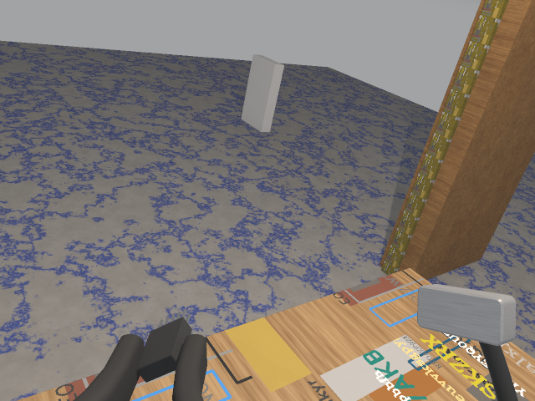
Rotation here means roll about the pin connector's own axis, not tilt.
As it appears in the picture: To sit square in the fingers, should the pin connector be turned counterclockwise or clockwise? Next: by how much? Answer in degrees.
Clockwise, 29°
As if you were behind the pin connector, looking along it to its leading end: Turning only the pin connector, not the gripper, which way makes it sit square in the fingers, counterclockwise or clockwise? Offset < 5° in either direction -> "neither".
Clockwise
